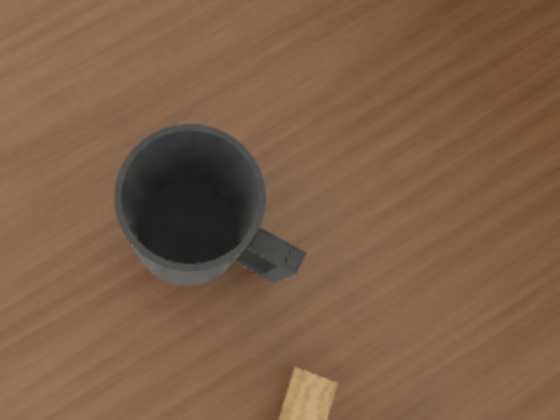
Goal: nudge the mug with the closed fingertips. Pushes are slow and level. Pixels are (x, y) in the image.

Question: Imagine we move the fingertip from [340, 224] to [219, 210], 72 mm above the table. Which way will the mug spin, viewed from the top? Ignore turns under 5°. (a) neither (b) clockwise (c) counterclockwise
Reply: a
